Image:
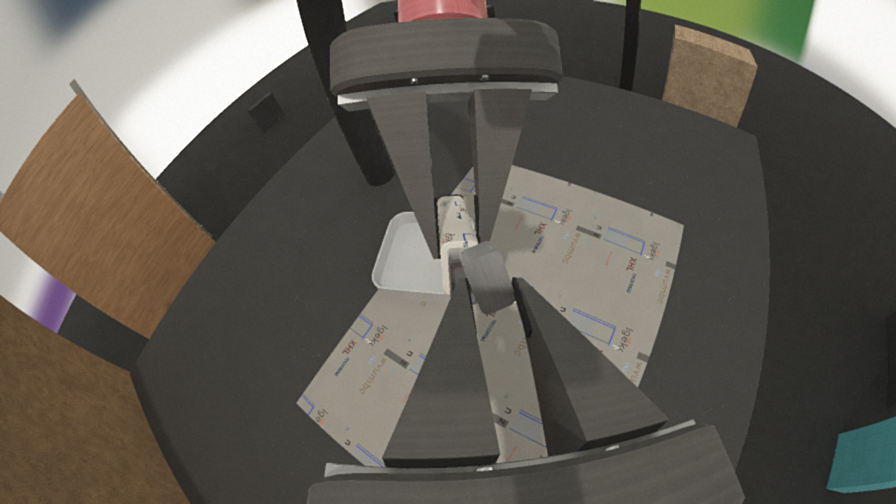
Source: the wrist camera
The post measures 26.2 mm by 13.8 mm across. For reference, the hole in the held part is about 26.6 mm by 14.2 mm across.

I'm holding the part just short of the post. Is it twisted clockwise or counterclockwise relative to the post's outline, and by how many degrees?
Counterclockwise, 18 degrees.

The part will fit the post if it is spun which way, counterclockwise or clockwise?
clockwise

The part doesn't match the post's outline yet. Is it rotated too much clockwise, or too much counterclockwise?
It's rotated too much counterclockwise.

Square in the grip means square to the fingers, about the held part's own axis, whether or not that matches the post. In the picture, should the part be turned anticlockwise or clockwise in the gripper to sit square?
clockwise

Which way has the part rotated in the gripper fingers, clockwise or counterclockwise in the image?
Counterclockwise

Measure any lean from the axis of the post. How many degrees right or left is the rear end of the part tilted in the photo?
4° right.

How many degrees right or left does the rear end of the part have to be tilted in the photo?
4° left.

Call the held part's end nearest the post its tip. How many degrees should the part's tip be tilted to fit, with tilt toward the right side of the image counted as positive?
4°

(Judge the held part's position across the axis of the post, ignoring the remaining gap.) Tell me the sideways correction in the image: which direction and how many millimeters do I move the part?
Left, 11.3 mm

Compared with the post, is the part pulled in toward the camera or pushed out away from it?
Pulled in
